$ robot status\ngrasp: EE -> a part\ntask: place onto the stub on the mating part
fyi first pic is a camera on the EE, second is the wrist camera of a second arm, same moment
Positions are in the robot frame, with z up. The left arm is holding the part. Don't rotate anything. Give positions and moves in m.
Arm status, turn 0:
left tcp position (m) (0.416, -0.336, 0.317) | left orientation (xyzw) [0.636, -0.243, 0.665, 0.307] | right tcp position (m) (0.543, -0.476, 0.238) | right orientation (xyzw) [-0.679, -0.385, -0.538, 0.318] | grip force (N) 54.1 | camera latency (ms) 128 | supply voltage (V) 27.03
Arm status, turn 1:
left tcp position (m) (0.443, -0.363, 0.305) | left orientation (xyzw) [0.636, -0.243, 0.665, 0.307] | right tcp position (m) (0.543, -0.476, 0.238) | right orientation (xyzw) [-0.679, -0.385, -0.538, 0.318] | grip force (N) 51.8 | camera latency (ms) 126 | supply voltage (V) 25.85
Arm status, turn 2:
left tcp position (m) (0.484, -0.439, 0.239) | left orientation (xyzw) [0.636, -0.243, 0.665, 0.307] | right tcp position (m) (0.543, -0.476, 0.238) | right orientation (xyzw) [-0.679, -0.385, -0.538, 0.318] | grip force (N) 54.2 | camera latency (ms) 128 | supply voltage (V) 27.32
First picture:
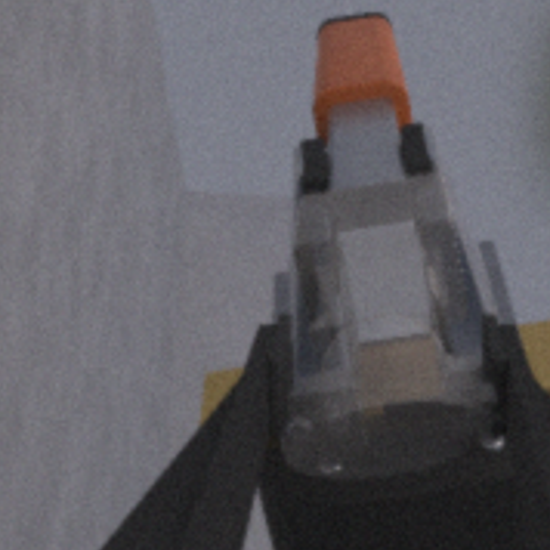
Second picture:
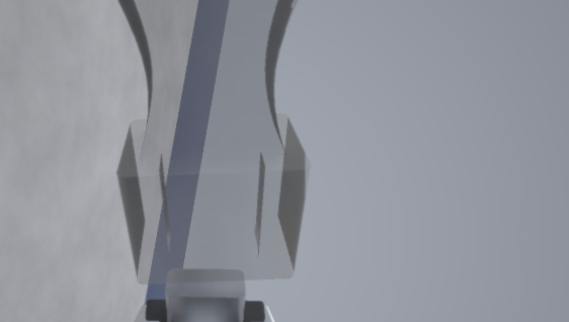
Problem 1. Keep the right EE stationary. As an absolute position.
(0.543, -0.476, 0.238)
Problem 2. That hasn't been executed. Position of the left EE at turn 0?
(0.416, -0.336, 0.317)
